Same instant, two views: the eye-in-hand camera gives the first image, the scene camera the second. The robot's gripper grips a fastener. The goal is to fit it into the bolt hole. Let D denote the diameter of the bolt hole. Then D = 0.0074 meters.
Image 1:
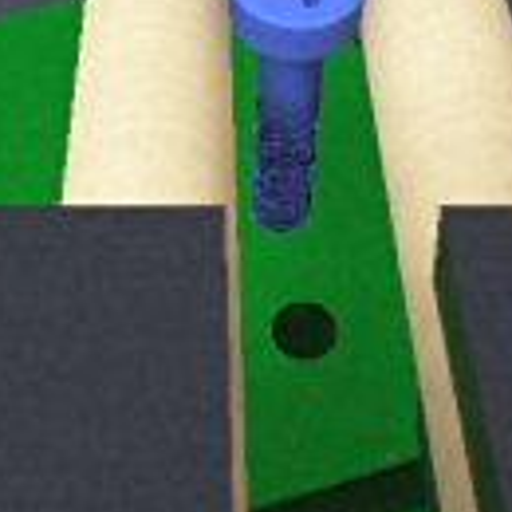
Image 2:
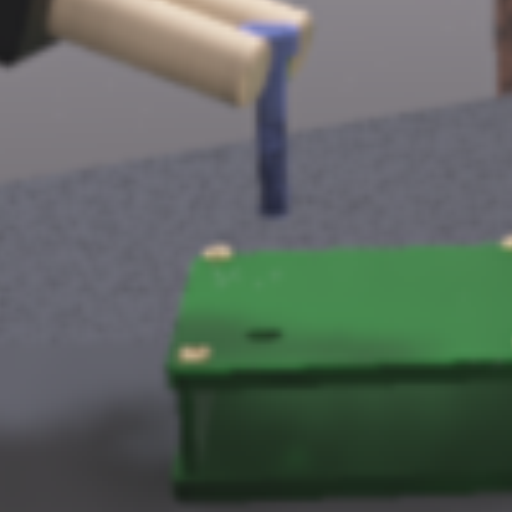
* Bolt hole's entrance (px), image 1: (304, 330)
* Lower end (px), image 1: (280, 209)
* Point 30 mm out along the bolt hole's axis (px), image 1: (316, 183)
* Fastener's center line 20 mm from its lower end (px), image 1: (289, 87)
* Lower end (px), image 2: (274, 215)
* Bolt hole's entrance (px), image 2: (264, 334)
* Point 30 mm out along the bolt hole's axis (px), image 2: (257, 179)
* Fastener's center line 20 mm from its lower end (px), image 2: (271, 110)
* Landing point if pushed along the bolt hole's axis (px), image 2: (279, 330)
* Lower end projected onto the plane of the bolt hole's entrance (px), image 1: (274, 316)

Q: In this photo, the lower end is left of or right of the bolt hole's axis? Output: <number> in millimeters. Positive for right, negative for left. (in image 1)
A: -3.4

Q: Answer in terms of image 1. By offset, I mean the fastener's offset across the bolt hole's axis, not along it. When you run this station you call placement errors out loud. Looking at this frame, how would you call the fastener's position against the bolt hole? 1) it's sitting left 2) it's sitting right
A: 1

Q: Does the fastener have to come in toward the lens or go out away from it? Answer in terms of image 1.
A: in

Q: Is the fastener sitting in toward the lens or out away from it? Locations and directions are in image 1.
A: out

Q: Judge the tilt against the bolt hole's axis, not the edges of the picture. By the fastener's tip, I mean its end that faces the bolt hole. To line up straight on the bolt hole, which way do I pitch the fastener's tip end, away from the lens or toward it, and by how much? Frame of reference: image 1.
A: Away from the lens, 2°

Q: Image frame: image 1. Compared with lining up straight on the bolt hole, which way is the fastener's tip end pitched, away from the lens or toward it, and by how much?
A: Toward the lens, 2°

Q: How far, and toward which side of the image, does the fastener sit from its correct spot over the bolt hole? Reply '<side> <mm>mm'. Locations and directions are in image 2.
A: right 2.8mm

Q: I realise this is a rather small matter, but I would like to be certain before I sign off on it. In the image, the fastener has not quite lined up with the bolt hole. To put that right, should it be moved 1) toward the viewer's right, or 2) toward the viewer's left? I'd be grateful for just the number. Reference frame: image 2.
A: 2
